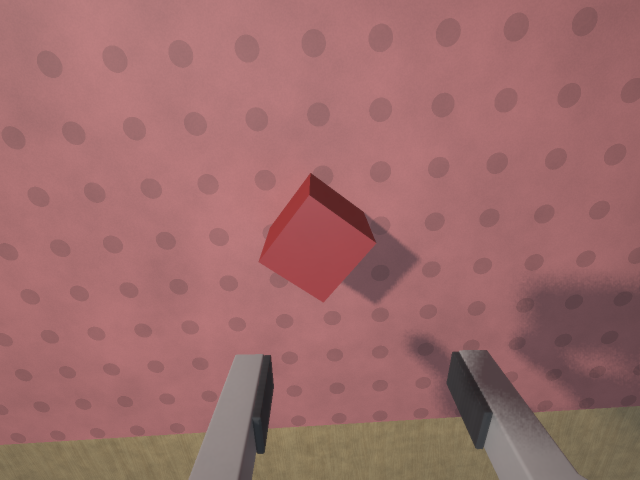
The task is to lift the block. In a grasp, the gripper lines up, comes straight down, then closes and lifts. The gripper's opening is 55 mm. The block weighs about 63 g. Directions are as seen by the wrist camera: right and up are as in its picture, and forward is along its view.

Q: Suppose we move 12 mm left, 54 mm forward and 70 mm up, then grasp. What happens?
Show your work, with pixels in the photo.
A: Open fingertips: (262, 179) and (378, 177)
Their height above the table: 28 mm
Way in: clear.
The fingers overlap it by 16 mm from their tips.
They only catch its edge, so the first finger pushes it aside.
Answer: A finger catches its edge, and pushes it aside.

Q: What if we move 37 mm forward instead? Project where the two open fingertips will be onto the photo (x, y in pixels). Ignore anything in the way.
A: (285, 336) and (415, 334)

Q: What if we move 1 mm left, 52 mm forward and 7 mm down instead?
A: (285, 341) and (403, 339)
